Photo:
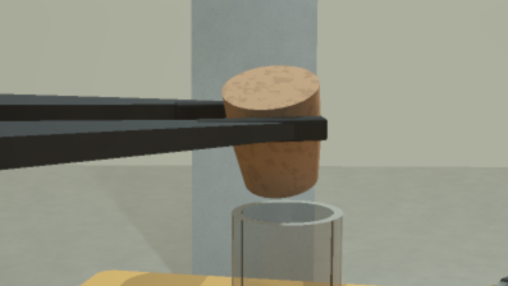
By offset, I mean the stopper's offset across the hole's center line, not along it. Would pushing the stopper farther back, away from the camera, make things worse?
Yes
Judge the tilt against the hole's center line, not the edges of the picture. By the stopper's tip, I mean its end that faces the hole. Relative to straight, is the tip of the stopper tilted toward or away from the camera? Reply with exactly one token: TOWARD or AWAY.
AWAY
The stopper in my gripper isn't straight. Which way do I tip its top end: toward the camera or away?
Away from the camera.
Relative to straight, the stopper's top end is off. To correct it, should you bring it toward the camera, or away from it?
away
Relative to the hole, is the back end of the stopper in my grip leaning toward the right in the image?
No
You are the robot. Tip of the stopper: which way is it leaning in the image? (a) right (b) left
a
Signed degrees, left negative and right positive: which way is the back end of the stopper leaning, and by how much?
-6°
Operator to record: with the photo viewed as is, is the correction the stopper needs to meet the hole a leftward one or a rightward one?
Rightward
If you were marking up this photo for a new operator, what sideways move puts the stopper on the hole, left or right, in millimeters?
Right, 2.1 mm
